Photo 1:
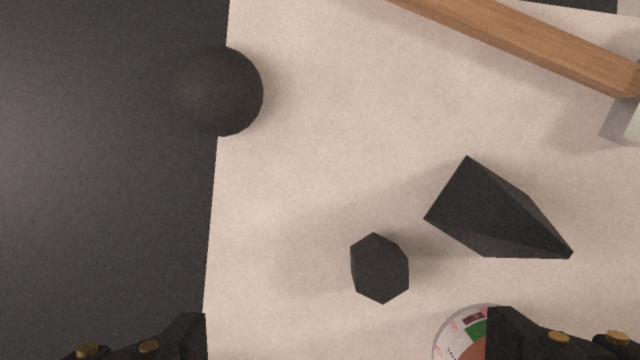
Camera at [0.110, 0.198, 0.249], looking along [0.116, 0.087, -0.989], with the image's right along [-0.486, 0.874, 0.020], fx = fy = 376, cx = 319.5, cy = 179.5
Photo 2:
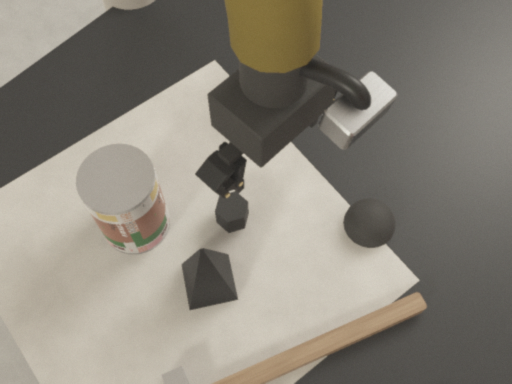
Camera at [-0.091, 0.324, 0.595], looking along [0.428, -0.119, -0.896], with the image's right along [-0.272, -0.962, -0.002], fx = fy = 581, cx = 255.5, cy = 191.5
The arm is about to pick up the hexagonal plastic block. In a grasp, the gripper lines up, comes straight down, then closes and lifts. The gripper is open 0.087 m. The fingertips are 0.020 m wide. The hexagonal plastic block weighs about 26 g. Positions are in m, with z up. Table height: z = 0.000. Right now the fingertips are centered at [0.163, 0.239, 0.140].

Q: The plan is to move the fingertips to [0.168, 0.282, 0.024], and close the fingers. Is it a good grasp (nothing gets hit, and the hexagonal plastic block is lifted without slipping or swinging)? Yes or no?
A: Yes

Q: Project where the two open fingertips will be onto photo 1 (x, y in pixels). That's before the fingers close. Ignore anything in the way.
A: [316, 274] and [454, 271]

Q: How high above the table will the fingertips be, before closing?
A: 0.024 m

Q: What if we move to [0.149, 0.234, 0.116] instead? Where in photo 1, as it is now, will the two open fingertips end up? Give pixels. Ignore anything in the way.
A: [229, 270] and [464, 266]

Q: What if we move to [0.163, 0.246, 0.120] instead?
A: [238, 319] and [475, 314]

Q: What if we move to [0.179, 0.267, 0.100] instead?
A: [275, 350] and [477, 345]

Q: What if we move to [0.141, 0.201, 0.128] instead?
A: [143, 216] and [409, 212]

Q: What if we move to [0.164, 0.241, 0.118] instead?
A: [225, 314] and [460, 309]

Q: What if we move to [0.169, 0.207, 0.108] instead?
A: [149, 272] and [372, 268]

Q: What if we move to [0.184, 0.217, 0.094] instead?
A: [168, 298] and [368, 294]
